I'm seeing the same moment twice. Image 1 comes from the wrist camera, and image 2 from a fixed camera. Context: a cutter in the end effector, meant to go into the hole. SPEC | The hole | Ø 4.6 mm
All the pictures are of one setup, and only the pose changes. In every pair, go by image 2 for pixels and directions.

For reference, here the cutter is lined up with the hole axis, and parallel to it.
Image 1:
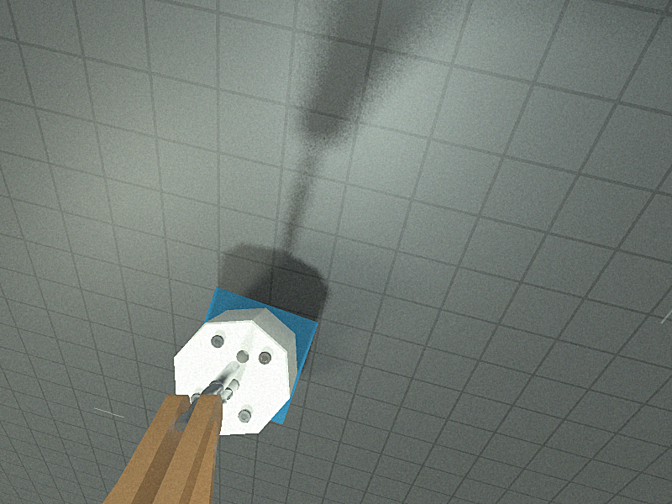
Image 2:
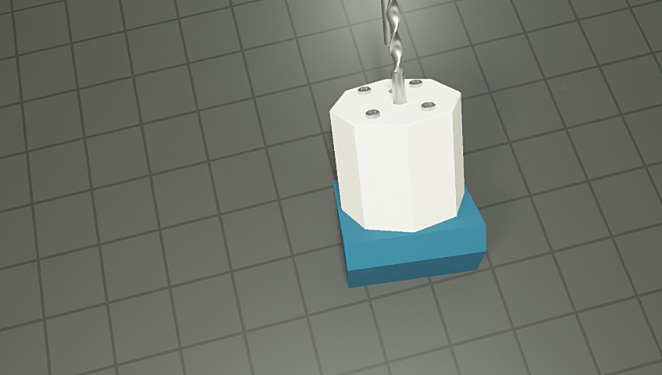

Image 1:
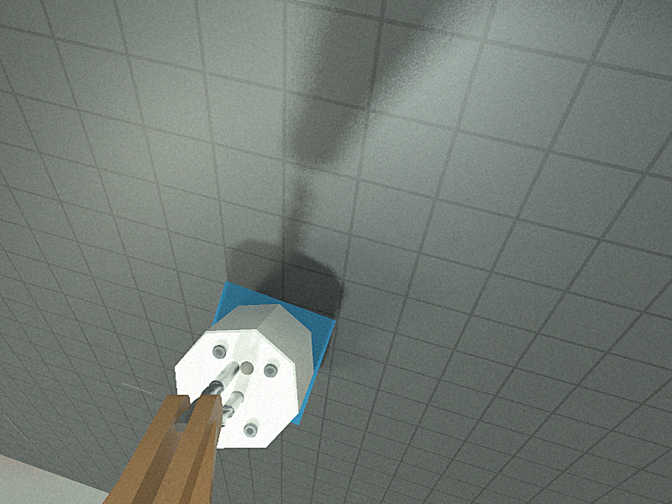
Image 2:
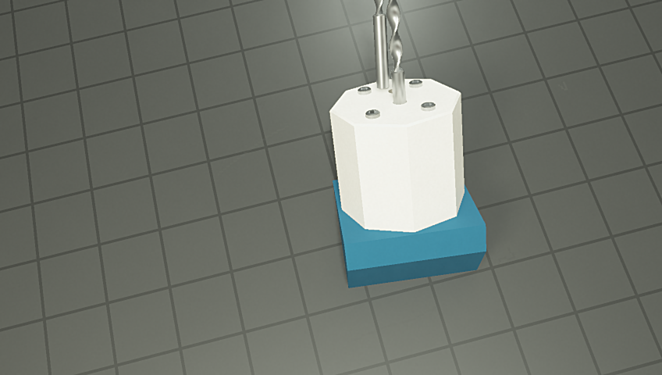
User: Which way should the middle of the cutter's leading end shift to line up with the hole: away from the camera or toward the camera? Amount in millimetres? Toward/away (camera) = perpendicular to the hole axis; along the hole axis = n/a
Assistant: away, 1.1 mm

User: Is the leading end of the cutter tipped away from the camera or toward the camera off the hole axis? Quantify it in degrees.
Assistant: toward, 8 deg

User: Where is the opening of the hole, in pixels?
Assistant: [394, 90]

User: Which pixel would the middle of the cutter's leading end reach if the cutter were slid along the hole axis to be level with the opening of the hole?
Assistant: [383, 93]

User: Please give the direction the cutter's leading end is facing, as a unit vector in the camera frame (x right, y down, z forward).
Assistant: [0.07, 0.94, 0.33]
